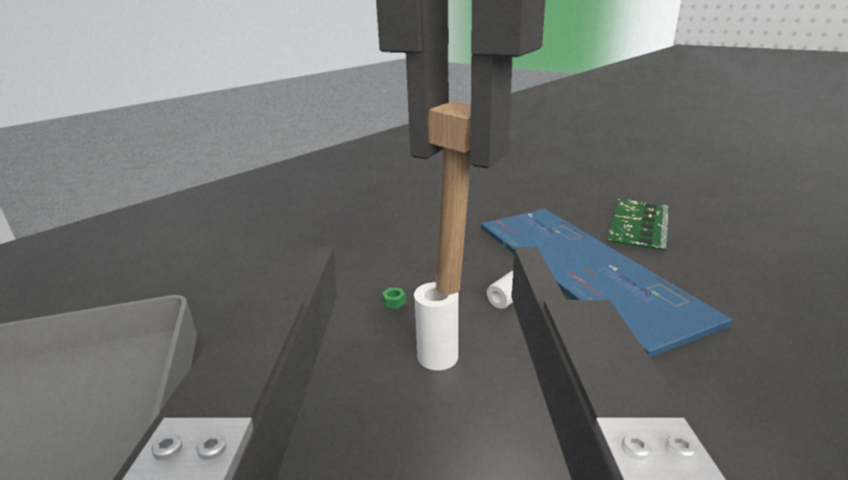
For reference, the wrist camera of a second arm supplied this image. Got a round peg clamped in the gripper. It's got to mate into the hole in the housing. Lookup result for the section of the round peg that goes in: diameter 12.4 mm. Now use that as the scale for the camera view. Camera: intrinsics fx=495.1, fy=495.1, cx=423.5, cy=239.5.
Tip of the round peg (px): x=447, y=287
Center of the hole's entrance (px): x=436, y=294
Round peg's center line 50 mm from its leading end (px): x=453, y=198
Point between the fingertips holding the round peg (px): x=459, y=157
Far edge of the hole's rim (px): x=436, y=287
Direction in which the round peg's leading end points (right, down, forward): [-0.03, 0.87, 0.50]
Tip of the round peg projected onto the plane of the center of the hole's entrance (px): x=447, y=290
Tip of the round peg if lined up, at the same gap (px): x=436, y=290
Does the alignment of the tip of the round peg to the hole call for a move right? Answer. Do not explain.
No
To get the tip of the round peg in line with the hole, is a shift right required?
No
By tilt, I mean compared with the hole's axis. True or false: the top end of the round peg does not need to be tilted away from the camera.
False
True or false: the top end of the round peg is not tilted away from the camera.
True
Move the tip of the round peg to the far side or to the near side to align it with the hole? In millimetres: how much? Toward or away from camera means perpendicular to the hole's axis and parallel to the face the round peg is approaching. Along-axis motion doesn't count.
Near side, 2.8 mm
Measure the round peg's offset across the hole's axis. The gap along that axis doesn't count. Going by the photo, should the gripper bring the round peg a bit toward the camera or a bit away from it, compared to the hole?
A bit toward the camera, 2.8 mm.
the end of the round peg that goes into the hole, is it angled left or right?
left
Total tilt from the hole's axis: 5 degrees
